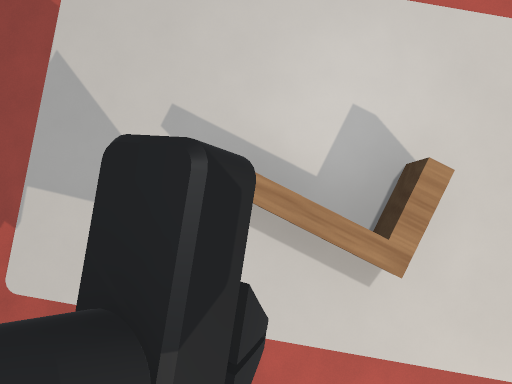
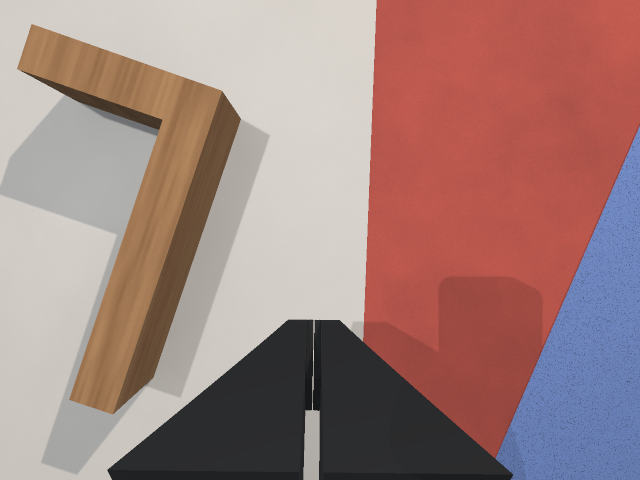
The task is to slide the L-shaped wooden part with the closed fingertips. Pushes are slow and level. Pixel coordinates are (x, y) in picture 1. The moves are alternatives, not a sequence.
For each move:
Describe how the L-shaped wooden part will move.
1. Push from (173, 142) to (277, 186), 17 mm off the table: It slides along with almost no turn.
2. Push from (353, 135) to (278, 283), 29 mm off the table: It slides, and turns counterclockwise by about 45° (seen from above).
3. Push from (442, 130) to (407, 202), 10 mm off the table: It slides, and turns clockwise by about 20° (seen from above).
